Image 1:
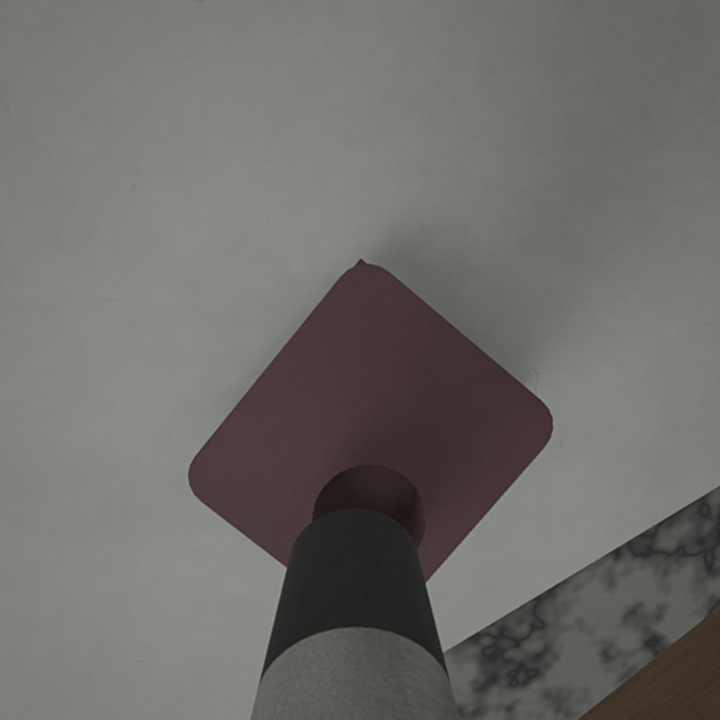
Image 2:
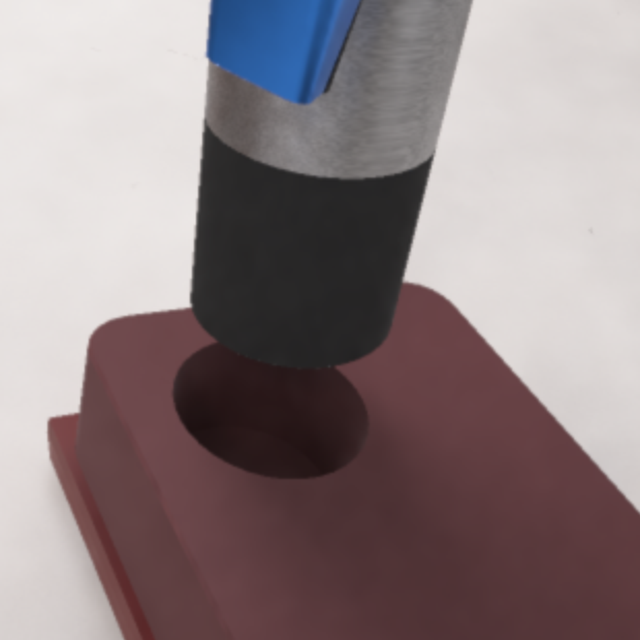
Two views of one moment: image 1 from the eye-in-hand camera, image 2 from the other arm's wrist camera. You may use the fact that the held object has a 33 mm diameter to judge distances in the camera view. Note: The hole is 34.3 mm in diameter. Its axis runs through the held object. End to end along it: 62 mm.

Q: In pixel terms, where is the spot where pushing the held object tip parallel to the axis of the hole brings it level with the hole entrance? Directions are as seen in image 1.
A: (354, 529)
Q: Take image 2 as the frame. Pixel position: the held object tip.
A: (291, 305)
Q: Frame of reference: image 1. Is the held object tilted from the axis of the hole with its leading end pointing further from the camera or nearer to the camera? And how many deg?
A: 6 degrees nearer
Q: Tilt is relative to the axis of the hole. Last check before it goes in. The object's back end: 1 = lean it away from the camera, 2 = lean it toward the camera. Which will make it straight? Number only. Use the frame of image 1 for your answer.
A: 2
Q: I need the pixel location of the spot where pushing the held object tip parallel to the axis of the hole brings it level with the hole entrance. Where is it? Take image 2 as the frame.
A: (267, 382)
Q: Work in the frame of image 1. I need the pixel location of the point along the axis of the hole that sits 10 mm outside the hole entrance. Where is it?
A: (370, 539)
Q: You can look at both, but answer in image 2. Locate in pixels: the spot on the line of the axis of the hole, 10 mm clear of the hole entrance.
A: (285, 359)
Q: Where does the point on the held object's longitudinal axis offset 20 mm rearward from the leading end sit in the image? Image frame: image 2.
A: (308, 196)
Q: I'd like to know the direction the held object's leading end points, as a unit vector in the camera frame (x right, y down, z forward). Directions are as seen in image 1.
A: [-0.02, -0.18, 0.98]
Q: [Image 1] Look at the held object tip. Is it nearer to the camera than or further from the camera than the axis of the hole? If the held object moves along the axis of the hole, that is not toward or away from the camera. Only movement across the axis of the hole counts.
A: further
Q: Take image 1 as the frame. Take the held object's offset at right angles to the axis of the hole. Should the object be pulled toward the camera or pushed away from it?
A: pulled
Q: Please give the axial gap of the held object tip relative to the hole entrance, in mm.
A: 17
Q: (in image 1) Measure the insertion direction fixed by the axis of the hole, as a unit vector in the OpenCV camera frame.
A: [-0.01, -0.07, 1.00]
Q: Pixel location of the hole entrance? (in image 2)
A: (272, 403)
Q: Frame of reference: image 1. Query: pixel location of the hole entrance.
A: (369, 520)
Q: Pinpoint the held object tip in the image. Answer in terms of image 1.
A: (354, 566)
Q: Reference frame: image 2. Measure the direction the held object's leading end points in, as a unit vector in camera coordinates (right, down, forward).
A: [-0.09, 0.76, 0.65]
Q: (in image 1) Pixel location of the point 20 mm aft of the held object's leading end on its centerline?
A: (354, 642)
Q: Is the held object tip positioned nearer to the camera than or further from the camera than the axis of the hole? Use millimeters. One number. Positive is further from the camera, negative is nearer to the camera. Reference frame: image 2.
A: 5
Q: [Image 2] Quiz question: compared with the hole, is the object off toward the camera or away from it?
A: Away from it
